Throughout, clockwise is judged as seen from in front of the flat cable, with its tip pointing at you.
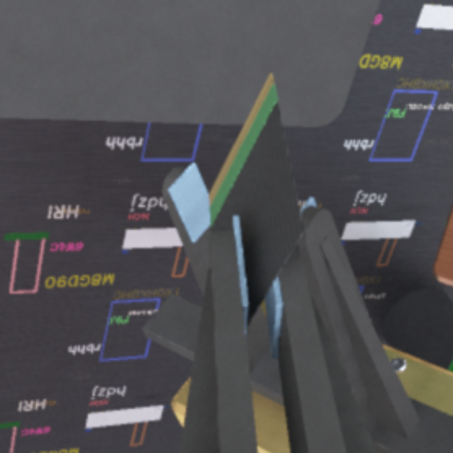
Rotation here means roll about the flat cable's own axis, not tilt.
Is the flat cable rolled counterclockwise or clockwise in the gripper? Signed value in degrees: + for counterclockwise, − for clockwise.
+21.4

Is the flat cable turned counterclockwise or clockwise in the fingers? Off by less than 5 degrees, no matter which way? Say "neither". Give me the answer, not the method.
Counterclockwise
